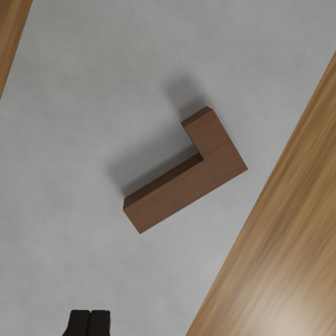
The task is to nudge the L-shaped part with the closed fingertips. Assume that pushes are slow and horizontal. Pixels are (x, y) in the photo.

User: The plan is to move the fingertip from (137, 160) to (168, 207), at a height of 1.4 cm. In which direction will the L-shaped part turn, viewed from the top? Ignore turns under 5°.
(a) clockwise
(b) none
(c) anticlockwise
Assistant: c
